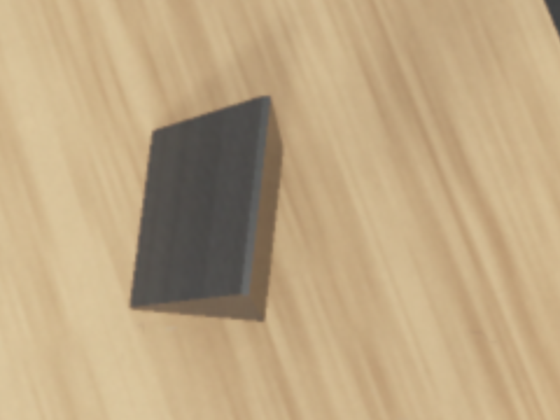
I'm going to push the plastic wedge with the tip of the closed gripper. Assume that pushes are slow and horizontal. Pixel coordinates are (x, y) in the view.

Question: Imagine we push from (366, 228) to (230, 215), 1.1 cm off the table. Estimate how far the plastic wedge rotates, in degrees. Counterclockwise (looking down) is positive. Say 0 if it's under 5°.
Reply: 0
